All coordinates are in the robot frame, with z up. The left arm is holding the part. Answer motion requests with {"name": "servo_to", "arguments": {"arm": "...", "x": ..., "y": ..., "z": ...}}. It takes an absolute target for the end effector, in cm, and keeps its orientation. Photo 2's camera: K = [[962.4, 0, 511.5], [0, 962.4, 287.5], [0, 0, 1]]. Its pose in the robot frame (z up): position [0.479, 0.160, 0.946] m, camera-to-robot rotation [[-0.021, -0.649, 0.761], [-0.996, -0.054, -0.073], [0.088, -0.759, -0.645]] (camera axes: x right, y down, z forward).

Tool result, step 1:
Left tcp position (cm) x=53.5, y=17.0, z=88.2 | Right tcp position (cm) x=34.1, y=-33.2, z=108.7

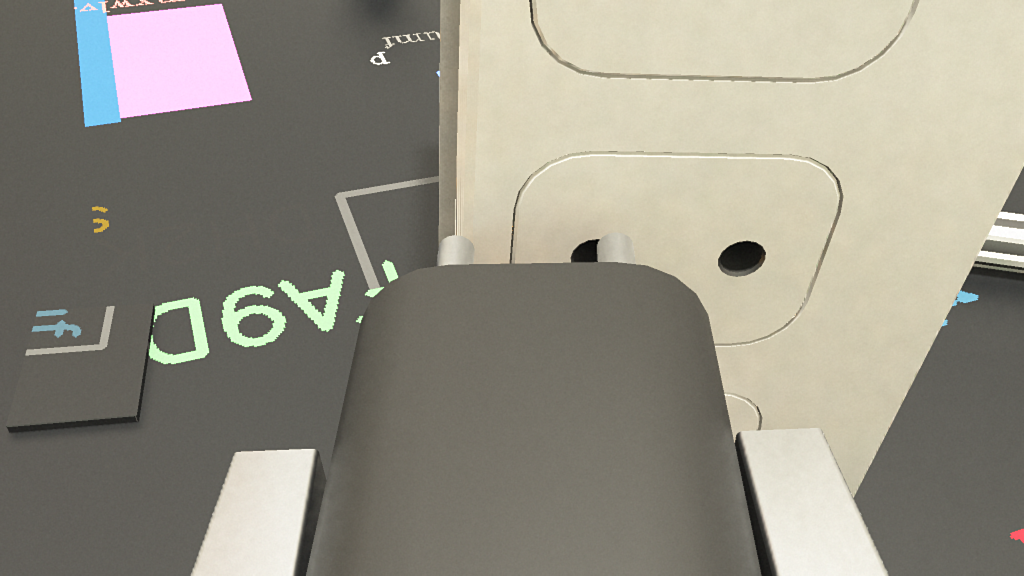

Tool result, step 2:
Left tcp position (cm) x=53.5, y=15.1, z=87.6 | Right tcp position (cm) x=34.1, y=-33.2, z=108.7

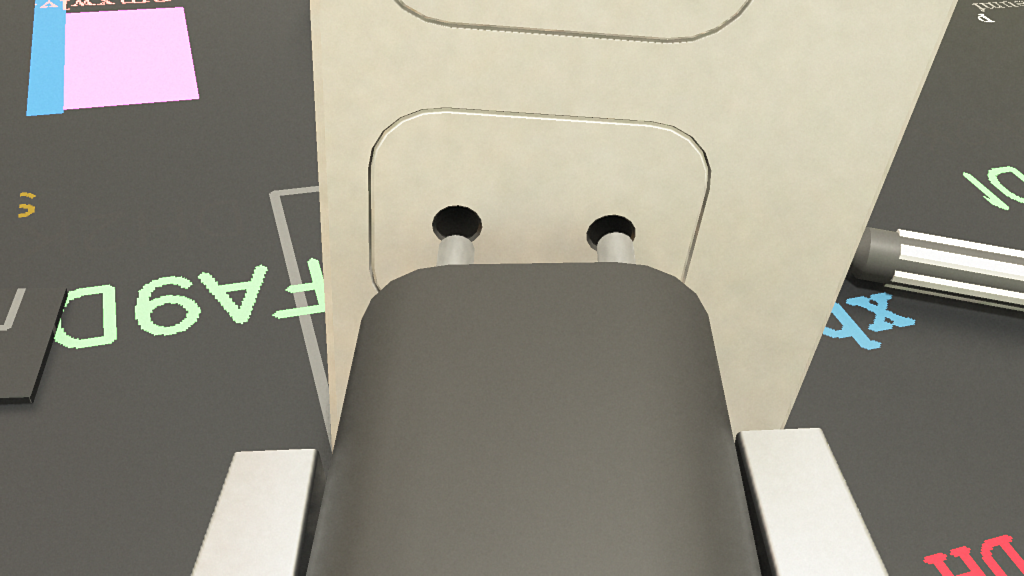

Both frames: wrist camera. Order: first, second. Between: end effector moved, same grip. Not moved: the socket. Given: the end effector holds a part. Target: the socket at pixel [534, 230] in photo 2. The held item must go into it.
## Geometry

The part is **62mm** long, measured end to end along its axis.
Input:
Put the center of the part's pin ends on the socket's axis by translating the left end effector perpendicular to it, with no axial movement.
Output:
{"name": "servo_to", "arguments": {"arm": "left", "x": 53.5, "y": 15.1, "z": 87.6}}
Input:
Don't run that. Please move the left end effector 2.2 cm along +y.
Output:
{"name": "servo_to", "arguments": {"arm": "left", "x": 53.5, "y": 17.3, "z": 87.6}}
